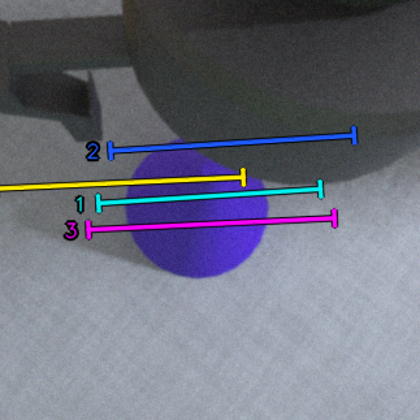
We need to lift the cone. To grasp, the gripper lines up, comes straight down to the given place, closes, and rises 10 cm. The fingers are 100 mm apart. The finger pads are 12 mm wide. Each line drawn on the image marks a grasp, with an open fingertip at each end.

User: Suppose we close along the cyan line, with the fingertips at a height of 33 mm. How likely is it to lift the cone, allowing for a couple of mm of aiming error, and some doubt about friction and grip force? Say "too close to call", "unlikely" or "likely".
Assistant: likely
